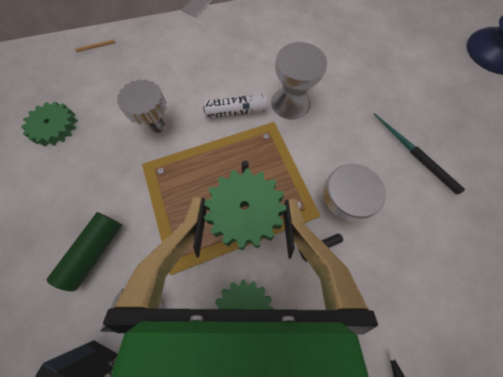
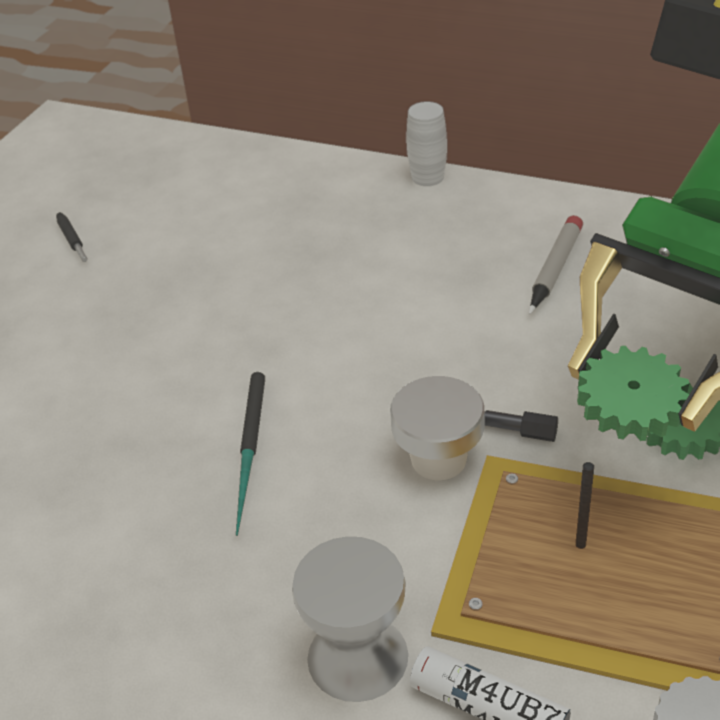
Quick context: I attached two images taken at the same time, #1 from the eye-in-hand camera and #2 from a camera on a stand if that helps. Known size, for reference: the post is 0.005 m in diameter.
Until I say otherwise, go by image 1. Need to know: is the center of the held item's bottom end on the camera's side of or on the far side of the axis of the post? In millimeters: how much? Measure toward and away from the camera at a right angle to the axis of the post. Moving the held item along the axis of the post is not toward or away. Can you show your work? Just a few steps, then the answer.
Image 1: lower end at (245, 210), post at (245, 163)
Image 2: lower end at (631, 399), post at (588, 465)
Let g be the gap along the axis, d the offset away from image 1's camera, and s the offset to the right in image 1
s ≈ -0.4 mm
In image 1 it looks -28.8 mm out along the axis: 0.43 g + 0.9 d = -28.8
In image 2 it looks 31.2 mm out along the axis: 0.68 g - 0.67 d + 0.31 s = 31.2
Solving: g = 9.9 mm, d = -36.7 mm
Answer: Camera's side, 36.7 mm
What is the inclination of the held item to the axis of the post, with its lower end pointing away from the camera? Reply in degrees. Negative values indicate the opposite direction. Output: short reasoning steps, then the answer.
If it were straight, the held item would be seen about 14° from end-on
It's seen about 18° from end-on
Its top leans 18 - 14 = 4° away from the camera, so its lower end points towards the camera
Answer: -4
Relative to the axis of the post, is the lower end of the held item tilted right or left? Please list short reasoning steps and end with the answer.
Lower end at (245, 210)
10 mm back along its center line: (244, 204)
If it were straight, that would be at (245, 205)
The difference has a component of 0.9 px left
At about 1.74 px/mm, that's 0.9 / 1.74 = 0.5 mm
Its top leans asin(0.5 / 10) = 3° that way, so its lower end points right
Answer: Right
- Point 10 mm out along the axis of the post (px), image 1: (244, 156)
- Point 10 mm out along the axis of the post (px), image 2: (590, 449)
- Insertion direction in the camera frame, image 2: [0.07, 0.74, 0.67]
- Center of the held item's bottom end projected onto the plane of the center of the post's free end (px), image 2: (629, 414)
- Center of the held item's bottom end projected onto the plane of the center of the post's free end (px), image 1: (245, 213)
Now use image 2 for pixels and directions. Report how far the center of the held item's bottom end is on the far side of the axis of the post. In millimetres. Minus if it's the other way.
+33.6
